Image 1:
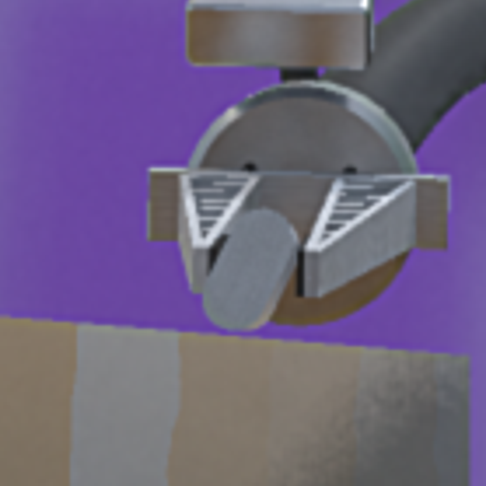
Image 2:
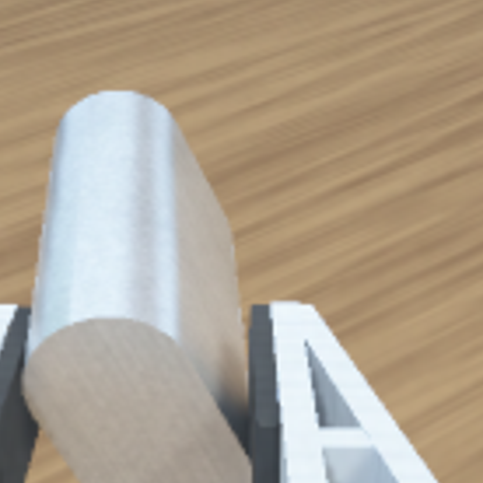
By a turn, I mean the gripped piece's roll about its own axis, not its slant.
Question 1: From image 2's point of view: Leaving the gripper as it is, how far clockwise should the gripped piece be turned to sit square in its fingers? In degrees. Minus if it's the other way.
24
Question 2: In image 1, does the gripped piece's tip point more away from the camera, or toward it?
toward
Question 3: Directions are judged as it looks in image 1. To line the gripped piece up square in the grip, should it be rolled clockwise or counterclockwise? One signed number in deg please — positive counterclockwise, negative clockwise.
24
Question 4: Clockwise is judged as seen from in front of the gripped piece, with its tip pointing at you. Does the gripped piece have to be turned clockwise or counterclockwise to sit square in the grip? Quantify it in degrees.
counterclockwise, 24°
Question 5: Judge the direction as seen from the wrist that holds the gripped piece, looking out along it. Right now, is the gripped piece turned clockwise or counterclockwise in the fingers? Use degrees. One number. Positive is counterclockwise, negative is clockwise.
24
